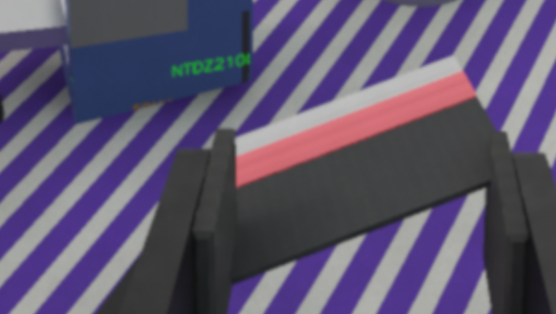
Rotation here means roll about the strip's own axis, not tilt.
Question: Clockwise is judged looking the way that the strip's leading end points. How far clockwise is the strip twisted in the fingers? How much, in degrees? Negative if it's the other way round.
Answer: -19
